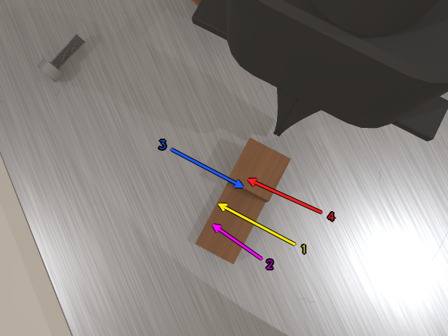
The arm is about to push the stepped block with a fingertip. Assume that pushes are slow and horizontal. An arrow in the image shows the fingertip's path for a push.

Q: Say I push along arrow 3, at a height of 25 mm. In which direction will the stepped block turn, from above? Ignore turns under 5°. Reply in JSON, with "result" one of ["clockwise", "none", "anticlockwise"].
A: {"result": "none"}
